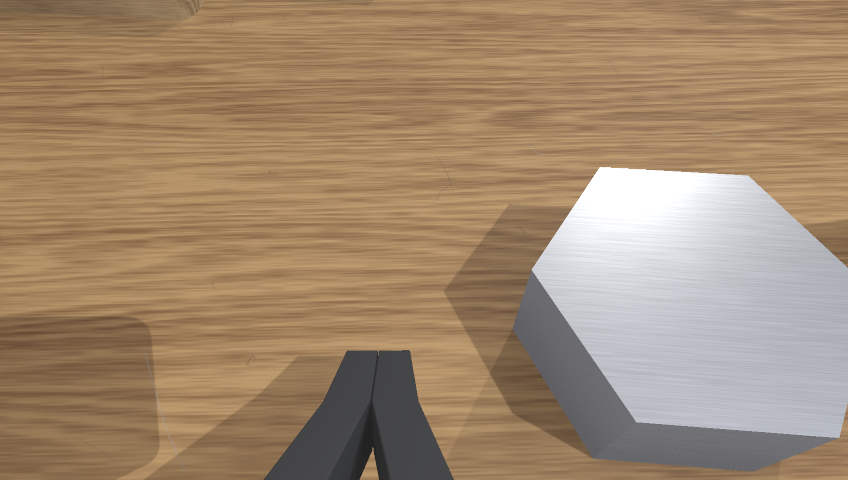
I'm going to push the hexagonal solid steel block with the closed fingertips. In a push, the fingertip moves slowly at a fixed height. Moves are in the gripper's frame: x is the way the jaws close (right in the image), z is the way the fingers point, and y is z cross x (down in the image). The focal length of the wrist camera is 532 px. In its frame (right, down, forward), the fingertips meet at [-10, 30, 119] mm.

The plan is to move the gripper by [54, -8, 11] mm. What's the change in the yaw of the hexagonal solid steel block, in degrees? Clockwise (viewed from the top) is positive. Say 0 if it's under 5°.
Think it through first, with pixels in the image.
The push goes from [379, 373] to [607, 318].
In the image, it goes mostly right.
The center of mass is at [673, 312]. Projected to the push's height, it's at [685, 298].
The push's line passes through the center of mass.
Pushing right, through the center of mass, slides it with almost no turn.
Answer: 0

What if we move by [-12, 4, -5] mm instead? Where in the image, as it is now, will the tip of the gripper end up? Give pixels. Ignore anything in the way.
[324, 405]

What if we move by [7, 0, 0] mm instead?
[409, 373]

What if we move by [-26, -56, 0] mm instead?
[235, 119]

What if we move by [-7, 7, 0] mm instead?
[349, 398]

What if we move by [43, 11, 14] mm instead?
[554, 378]
